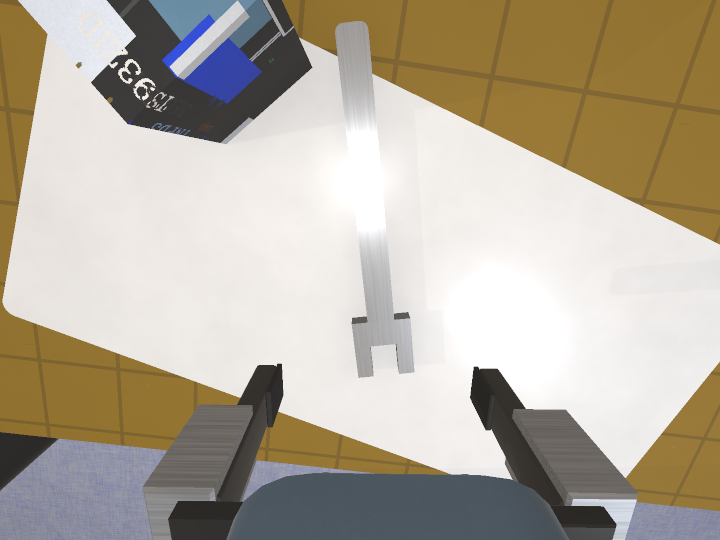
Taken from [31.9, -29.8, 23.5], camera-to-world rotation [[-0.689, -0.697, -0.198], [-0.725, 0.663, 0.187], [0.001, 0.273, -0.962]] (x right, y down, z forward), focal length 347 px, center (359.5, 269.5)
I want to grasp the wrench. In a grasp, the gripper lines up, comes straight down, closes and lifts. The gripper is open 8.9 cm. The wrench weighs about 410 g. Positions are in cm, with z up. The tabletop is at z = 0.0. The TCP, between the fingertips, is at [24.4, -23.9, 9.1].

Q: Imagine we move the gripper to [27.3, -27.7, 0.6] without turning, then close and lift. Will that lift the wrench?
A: Yes.

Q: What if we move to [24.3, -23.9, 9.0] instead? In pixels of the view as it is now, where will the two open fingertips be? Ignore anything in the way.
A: [285, 379] and [472, 381]

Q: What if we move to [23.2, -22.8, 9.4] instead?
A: [283, 411] and [469, 414]

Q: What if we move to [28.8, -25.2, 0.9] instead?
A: [273, 254] and [406, 256]

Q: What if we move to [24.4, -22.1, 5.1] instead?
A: [276, 358] and [425, 361]

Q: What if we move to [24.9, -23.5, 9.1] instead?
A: [268, 377] and [457, 380]

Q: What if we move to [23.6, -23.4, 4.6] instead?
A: [303, 349] and [450, 351]

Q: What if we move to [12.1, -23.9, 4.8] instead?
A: [433, 460] and [567, 462]

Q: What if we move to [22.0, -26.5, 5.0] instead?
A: [357, 337] and [509, 340]
